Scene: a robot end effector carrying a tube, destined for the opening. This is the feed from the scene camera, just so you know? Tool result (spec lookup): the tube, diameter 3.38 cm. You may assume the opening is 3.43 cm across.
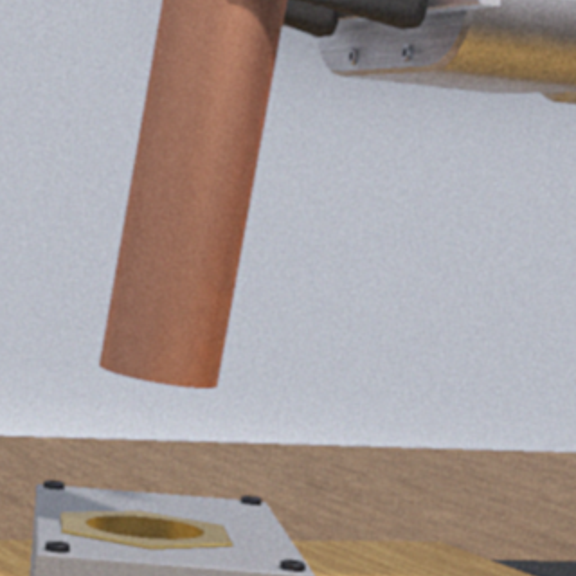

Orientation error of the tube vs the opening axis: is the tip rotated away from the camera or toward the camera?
Away
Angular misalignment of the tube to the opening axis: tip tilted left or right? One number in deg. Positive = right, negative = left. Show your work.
Tip at [158, 375]
50 mm back along its center line: [188, 200]
If it were straight, that would be at [172, 197]
The difference has a component of 16.8 px right
At about 3.6 px/mm, that's 16.8 / 3.6 = 4.7 mm
Its back end leans asin(4.7 / 50) = 5° that way, so its tip points left
=> -5
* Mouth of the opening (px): [144, 527]
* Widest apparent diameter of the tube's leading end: 120 px
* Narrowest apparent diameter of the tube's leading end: 16 px
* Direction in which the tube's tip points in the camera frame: [-0.16, 0.98, 0.10]
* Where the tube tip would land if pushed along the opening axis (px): [145, 532]
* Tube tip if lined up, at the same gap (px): [157, 372]
